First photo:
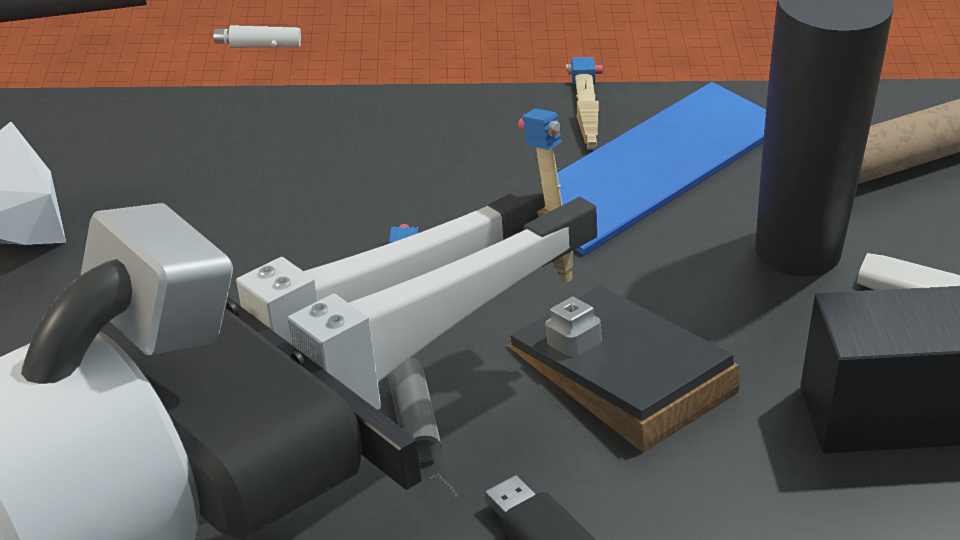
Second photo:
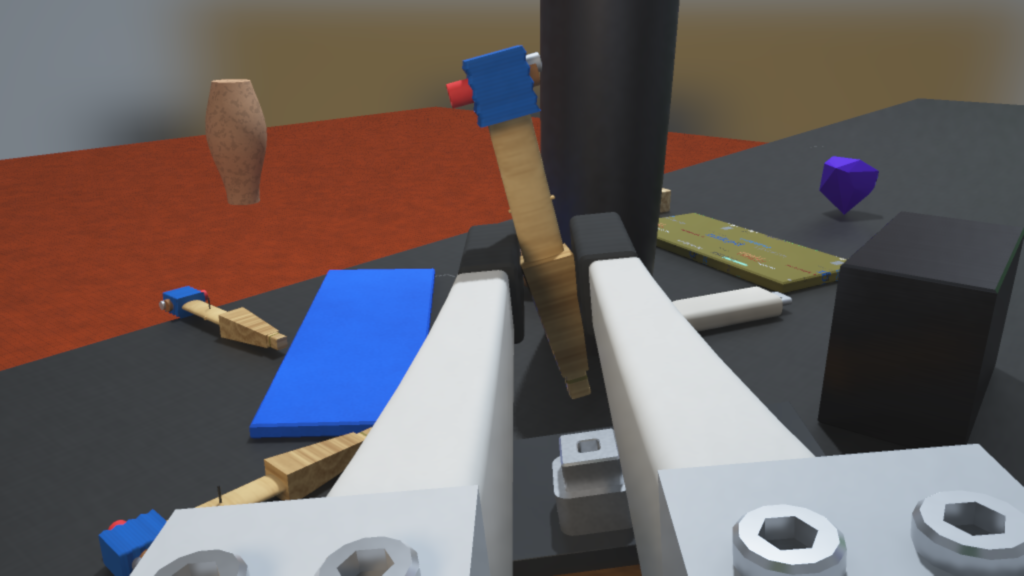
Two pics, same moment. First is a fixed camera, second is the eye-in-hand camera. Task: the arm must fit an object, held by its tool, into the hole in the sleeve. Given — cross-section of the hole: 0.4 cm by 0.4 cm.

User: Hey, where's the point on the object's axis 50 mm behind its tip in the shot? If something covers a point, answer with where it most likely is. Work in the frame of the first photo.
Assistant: [543, 141]
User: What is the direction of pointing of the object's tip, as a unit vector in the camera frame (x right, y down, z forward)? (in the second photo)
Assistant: [0.25, 0.92, 0.31]
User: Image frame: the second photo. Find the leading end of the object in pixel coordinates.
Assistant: [579, 392]
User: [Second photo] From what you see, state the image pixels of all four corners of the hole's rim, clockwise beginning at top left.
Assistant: [576, 441], [598, 438], [600, 449], [578, 452]
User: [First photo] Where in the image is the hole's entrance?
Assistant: [571, 307]
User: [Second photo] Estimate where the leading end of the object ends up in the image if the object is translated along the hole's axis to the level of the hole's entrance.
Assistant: [588, 448]
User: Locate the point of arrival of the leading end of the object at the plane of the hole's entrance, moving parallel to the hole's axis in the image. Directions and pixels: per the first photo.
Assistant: [568, 309]
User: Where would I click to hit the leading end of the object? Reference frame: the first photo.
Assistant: [565, 279]
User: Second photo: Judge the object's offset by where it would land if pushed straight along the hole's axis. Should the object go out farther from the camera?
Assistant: Yes
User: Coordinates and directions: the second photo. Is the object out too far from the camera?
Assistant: No
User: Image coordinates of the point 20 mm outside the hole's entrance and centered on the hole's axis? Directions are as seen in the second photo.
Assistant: [572, 345]
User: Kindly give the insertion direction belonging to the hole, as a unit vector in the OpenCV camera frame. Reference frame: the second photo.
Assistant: [0.17, 0.93, 0.32]
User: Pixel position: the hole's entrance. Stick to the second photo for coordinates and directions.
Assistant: [588, 445]
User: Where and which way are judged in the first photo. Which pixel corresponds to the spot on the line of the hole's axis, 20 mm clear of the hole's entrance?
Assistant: [566, 256]
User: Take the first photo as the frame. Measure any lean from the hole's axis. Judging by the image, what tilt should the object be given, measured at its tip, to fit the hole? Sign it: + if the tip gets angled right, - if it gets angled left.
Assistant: -3°
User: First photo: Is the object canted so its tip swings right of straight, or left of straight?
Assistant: Right
